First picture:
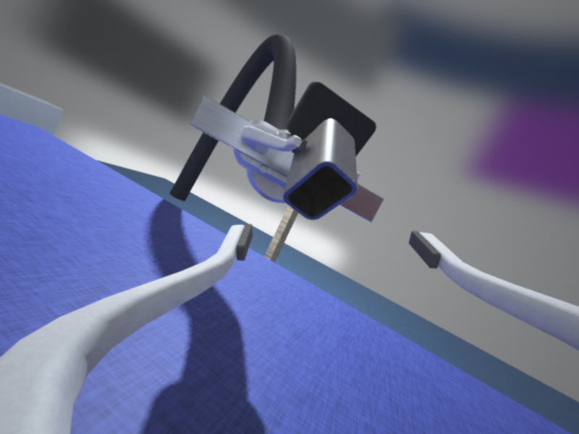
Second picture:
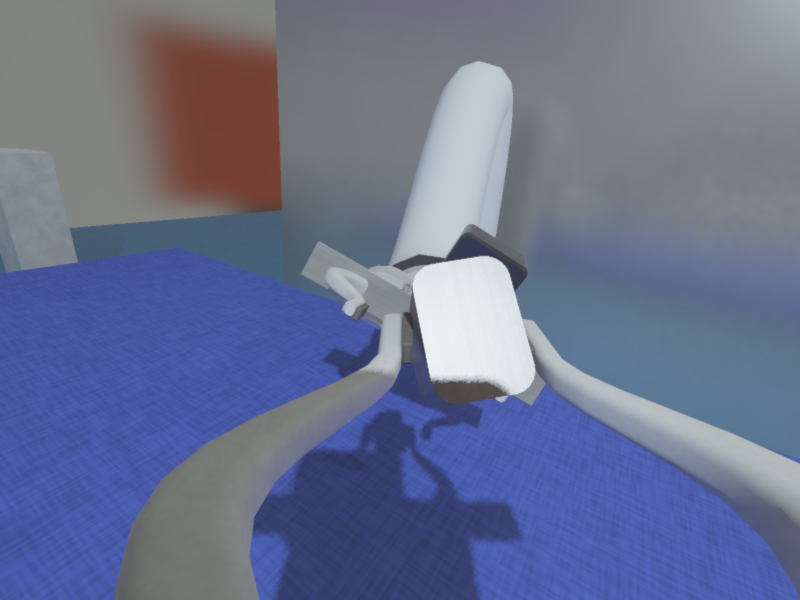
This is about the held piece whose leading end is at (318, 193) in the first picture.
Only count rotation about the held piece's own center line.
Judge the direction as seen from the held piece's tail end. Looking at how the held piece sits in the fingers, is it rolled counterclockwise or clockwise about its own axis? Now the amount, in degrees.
12.5 degrees counterclockwise

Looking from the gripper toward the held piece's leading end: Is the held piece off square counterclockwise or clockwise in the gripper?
counterclockwise

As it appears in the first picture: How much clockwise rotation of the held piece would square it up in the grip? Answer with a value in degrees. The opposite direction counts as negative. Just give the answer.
-12.5
